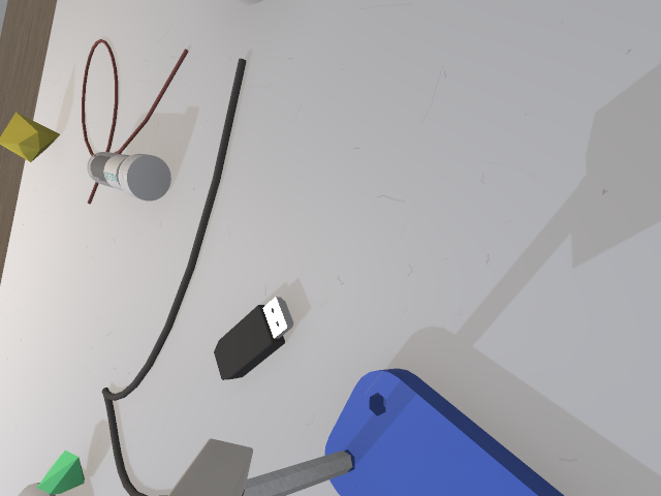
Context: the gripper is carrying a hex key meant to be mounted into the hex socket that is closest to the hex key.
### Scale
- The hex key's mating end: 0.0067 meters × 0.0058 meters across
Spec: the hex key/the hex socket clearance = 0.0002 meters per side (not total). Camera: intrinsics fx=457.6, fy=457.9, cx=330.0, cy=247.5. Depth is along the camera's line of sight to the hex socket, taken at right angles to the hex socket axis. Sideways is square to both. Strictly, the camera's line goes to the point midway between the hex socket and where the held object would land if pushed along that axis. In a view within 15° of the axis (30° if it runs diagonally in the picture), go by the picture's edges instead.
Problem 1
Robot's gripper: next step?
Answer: Turn the hex key 17° clockwise, as seen from its tail end. Then slide it straight in.
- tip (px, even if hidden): (345, 461)
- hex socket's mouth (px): (347, 461)
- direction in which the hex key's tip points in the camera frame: [0.64, 0.14, 0.75]
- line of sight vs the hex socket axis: 40°
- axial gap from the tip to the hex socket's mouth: 1.1 mm
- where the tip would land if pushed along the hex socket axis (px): (347, 460)
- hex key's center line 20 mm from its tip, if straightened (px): (301, 476)
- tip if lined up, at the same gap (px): (344, 461)
